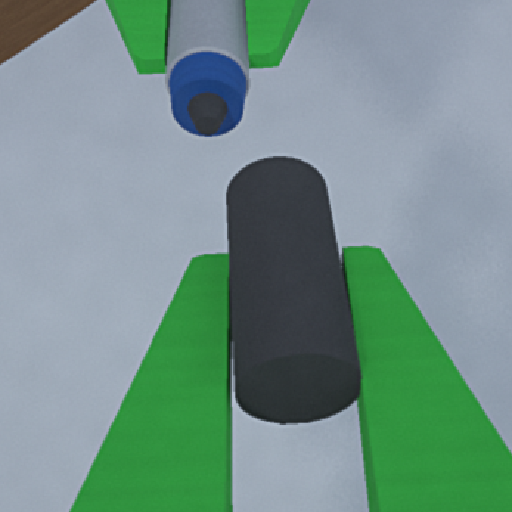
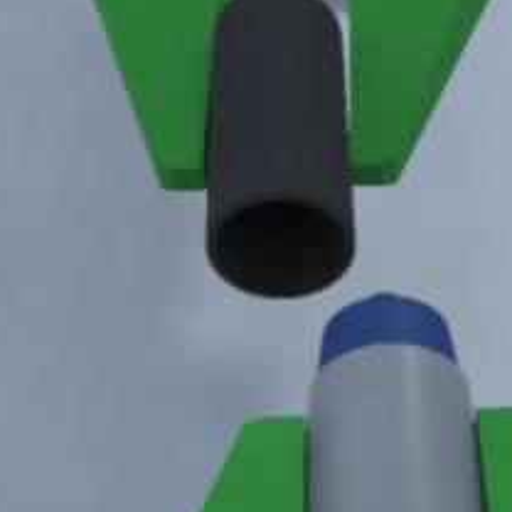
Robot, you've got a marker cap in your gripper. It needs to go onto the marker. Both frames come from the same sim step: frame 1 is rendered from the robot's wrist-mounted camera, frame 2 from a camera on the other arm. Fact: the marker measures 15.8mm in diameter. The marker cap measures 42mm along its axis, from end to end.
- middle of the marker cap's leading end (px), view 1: [276, 195]
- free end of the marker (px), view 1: [207, 125]
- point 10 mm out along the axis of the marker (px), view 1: [207, 160]
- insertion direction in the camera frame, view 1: [-0.05, -0.76, 0.64]
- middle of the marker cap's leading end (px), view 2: [281, 249]
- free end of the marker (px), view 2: [384, 307]
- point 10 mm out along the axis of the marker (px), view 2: [381, 246]
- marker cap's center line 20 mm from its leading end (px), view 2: [279, 142]
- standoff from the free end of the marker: 15.2 mm
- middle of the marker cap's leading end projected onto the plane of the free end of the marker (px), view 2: [279, 339]
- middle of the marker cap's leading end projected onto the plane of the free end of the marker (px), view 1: [272, 141]
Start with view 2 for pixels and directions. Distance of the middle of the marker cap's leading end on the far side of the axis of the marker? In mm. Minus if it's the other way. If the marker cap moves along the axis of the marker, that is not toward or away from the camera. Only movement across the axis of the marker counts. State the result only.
5.2
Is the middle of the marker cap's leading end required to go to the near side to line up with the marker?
yes
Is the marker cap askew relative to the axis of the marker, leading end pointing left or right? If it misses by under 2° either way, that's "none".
none
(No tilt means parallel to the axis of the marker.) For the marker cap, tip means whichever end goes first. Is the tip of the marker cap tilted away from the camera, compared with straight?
Yes
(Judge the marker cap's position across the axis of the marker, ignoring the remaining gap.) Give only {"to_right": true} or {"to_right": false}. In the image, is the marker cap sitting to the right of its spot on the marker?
{"to_right": false}
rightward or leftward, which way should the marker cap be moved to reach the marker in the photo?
rightward
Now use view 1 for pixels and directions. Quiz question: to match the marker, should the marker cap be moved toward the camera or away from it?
Toward it
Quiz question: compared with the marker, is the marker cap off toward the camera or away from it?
Away from it
